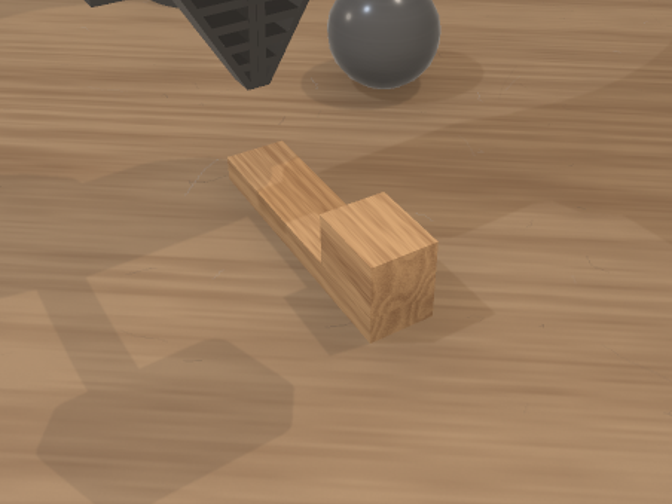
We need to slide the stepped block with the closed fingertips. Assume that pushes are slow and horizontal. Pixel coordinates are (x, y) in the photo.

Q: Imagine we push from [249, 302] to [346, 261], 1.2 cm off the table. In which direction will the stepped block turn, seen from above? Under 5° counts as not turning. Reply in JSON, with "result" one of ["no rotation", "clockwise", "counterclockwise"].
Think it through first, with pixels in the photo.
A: In the photo, it goes mostly right.
The center of mass is at [339, 237].
The push's line passes below the center of mass.
Pushing right, below the center of mass, turns it counterclockwise.
Answer: {"result": "counterclockwise"}
